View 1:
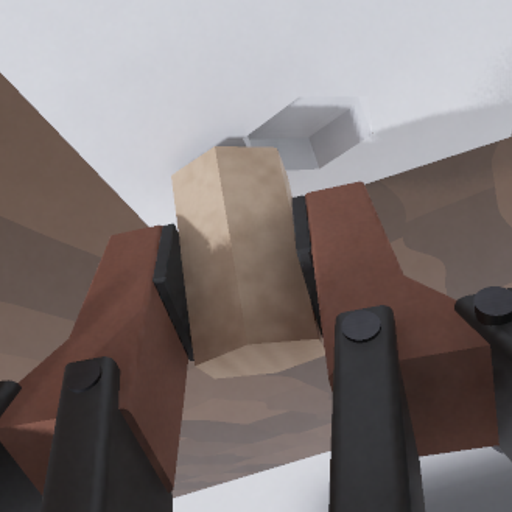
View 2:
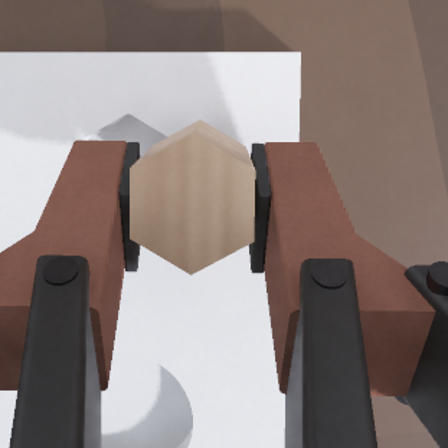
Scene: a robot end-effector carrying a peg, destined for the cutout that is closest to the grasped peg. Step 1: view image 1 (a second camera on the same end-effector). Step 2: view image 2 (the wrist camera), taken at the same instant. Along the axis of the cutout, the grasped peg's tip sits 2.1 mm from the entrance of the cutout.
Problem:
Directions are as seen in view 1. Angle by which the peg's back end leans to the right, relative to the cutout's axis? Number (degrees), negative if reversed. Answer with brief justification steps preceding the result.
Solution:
Tip at (231, 175)
30 mm back along its center line: (259, 335)
If it were straight, that would be at (272, 331)
The difference has a component of 13.8 px to the left
At about 6.16 px/mm, that's 13.8 / 6.16 = 2.2 mm
Its back end leans asin(2.2 / 30) = 4° that way, so its tip points to the right
Answer: -4
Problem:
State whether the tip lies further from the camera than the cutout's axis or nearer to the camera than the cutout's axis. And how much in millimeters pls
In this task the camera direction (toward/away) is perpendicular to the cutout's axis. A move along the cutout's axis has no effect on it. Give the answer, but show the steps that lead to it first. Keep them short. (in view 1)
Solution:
View 1: tip at (231, 175), cutout at (310, 136)
View 2: tip at (199, 171), cutout at (128, 172)
Let g be the gap along the axis, d the offset away from view 1's camera, and s the offset to the right in view 1
s ≈ -15.9 mm
In view 1 it looks 2.0 mm out along the axis: 0.86 g + 0.51 d + 0.04 s = 2.0
In view 2 it looks 8.1 mm across the axis (down is positive): -0.8 d - 0.59 s = 8.1
Solving: g = 2.1 mm, d = 1.6 mm
Answer: 1.6 mm further
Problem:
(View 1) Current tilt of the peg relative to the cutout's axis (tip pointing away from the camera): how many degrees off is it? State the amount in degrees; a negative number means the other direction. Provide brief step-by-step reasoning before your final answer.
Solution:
Tip at (231, 175)
30 mm back along its center line: (259, 335)
If it were straight, that would be at (272, 331)
The difference has a component of 0.0 px nearer to the camera
At about 1.78 px/mm, that's 0.0 / 1.78 = 0.0 mm
Its back end leans asin(0.0 / 30) = 0° that way
Answer: 0
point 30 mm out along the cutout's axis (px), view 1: (363, 289)
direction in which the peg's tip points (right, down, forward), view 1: [-0.15, -0.87, 0.47]
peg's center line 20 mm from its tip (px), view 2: (195, 188)
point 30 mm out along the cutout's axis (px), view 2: (88, 198)
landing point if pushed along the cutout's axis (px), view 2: (200, 170)
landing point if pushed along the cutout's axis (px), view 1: (228, 166)
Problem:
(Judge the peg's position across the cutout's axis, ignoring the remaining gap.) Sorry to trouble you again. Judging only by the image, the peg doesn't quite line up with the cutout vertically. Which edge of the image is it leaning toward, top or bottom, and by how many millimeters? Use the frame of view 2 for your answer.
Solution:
Top, 0.7 mm
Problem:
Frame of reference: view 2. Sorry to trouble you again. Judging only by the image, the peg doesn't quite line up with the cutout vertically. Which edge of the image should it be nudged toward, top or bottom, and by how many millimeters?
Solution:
Bottom, 0.7 mm
